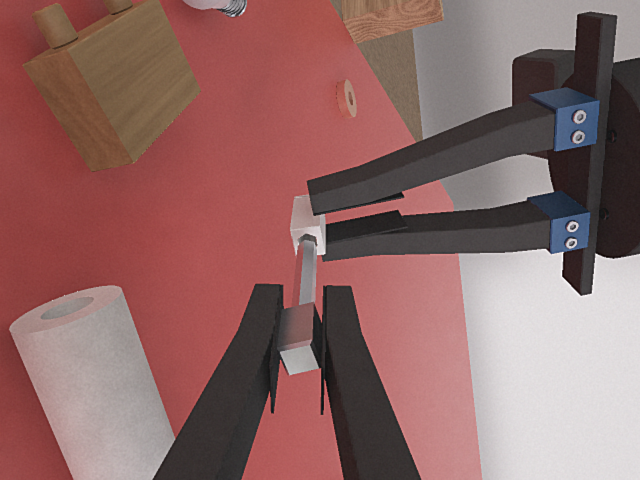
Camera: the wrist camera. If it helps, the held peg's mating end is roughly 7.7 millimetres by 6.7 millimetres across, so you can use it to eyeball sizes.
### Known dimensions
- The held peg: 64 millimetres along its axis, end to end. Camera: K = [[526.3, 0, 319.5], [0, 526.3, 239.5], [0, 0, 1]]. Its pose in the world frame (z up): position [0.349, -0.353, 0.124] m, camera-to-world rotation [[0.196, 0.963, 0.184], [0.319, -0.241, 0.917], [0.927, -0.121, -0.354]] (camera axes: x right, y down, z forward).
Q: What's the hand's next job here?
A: Twist the held peg 7 degrees clockwise, as seen from its tail end. Then push it straight in.
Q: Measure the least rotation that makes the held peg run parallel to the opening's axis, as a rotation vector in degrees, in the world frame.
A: [0, 0, 0]
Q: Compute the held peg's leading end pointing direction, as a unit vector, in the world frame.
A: [-0.30, 0.92, -0.24]
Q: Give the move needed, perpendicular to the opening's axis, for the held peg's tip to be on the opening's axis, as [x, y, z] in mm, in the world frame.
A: [0.0, 0.0, 0.0]
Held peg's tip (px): [307, 248]
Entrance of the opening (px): [307, 242]
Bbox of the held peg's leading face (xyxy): [298, 240, 316, 256]
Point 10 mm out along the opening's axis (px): [306, 255]
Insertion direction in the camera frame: [0.01, -0.48, 0.88]
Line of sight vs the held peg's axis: 30 degrees
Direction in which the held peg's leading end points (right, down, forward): [0.01, -0.48, 0.88]
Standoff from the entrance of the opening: 4 mm
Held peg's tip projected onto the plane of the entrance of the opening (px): [307, 242]
